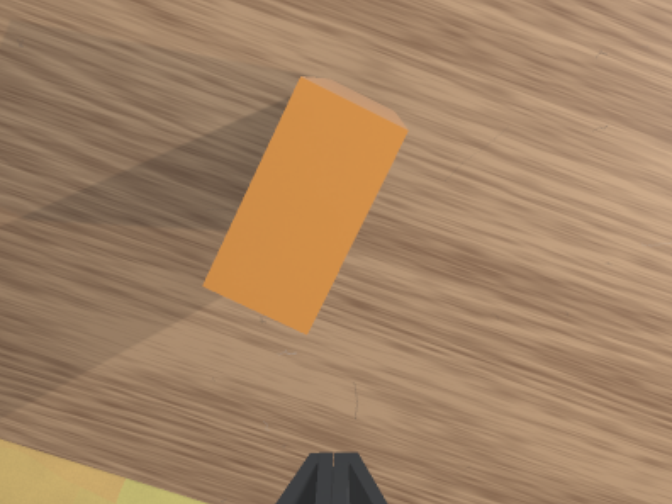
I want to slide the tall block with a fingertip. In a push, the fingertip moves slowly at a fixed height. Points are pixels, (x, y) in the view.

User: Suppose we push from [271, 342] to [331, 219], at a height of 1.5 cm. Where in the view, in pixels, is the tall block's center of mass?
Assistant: [321, 178]

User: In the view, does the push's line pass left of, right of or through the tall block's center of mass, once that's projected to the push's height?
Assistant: Right of it

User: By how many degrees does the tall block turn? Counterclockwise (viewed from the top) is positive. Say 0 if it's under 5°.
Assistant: 11
